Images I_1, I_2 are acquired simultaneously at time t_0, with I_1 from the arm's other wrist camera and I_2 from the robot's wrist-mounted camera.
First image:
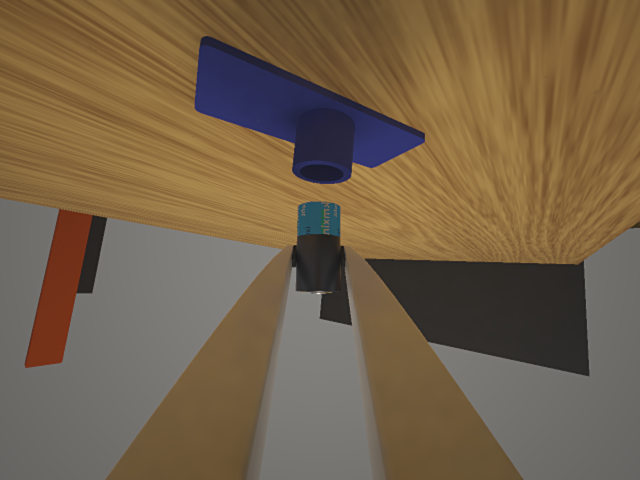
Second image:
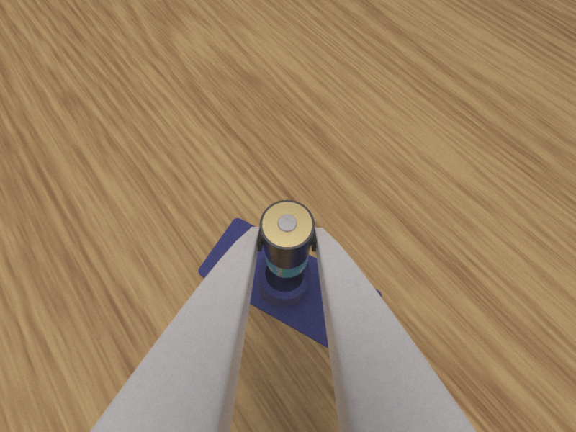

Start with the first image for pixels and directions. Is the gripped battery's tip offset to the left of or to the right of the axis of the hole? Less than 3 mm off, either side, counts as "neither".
neither

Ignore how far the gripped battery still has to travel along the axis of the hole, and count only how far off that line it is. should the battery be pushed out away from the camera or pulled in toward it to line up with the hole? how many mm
pulled in toward the camera, 4 mm

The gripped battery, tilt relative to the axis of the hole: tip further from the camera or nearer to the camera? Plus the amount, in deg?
further, 1°

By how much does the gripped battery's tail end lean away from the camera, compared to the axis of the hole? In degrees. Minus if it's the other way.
-1

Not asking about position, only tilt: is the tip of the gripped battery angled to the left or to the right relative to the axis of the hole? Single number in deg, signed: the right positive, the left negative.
-4

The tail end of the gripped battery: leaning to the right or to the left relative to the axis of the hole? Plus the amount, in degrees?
right, 4°
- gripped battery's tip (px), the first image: x=319, y=207
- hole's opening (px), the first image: x=321, y=173
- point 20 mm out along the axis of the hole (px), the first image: x=318, y=205
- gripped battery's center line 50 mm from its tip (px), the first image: x=318, y=291
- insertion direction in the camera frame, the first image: [0.08, -0.99, 0.14]
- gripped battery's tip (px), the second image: x=286, y=257
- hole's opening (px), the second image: x=284, y=272
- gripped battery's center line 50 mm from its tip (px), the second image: x=287, y=223
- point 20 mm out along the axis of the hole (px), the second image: x=287, y=263
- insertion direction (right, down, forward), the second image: [-0.08, 0.45, 0.89]
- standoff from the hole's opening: 20 mm
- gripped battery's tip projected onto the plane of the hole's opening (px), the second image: x=284, y=267
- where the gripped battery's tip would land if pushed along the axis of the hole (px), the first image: x=321, y=176
